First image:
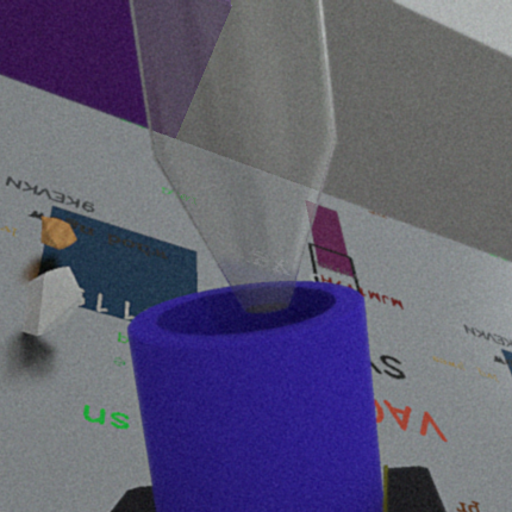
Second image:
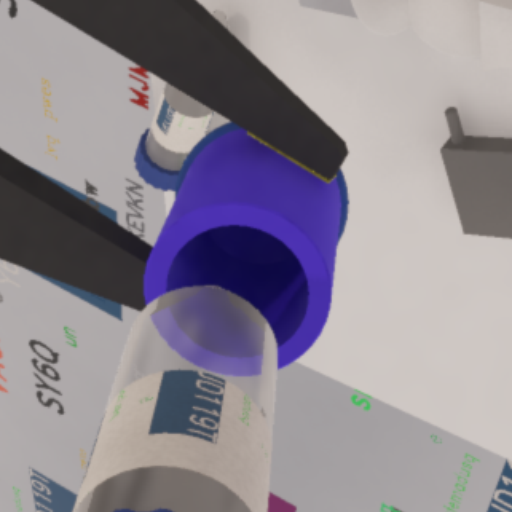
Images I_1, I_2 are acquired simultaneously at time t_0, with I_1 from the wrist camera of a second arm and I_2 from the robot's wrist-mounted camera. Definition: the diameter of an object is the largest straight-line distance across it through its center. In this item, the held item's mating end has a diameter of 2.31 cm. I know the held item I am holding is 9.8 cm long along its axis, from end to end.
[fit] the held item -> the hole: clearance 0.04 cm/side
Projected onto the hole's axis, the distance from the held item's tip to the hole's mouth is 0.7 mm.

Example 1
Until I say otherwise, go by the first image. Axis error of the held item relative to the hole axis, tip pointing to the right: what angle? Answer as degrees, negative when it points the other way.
+0.3
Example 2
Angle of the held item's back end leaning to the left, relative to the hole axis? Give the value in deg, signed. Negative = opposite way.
+0.3
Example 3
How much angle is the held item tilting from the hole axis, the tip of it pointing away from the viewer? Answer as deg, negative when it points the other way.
-2.6
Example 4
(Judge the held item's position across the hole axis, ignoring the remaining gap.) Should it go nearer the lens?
No
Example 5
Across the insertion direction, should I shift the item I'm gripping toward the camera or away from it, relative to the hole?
I should shift it away from the camera.
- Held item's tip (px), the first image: (267, 307)
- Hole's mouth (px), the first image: (247, 309)
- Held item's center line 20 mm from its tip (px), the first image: (247, 153)
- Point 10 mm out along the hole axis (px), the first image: (238, 235)
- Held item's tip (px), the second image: (212, 301)
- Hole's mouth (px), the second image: (237, 292)
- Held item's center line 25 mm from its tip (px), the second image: (199, 368)
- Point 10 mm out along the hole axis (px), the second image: (230, 317)
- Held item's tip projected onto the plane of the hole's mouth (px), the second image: (213, 299)
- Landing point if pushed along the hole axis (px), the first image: (267, 313)
